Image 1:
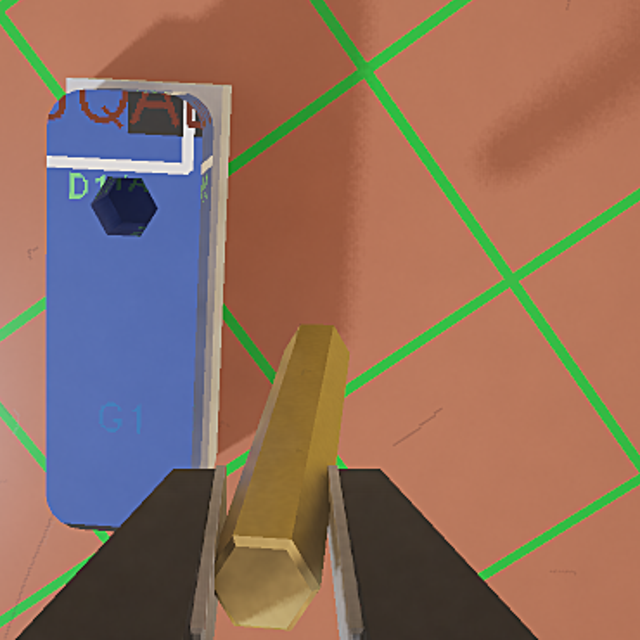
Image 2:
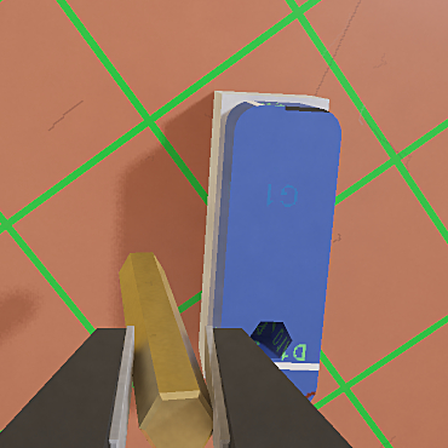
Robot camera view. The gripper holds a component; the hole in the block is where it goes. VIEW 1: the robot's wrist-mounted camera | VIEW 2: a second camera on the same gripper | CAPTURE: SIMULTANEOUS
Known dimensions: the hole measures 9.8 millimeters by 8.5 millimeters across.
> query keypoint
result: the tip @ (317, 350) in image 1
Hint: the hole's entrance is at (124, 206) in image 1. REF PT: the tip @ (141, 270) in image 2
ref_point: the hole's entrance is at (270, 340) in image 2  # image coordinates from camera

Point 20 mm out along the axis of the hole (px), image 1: (89, 232)
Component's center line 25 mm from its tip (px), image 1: (298, 428)
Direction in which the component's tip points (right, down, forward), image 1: [0.13, -0.19, 0.97]
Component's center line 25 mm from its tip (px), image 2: (154, 322)
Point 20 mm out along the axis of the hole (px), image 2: (292, 390)
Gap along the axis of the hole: 7.3 mm
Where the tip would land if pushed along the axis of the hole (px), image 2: (141, 258)
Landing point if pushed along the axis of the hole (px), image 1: (316, 334)

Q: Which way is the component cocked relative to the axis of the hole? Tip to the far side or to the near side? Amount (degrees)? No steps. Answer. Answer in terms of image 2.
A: 0.0°

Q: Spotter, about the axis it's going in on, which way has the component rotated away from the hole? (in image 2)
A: Counterclockwise

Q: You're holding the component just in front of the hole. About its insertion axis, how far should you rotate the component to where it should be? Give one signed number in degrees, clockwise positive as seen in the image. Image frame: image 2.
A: +2.9°

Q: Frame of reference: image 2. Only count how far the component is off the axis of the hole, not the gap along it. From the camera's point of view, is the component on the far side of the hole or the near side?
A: The near side

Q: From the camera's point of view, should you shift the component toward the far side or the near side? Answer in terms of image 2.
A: The far side

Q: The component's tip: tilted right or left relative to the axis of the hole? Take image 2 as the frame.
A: Left

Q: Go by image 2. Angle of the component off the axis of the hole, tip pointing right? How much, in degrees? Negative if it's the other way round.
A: -5.7
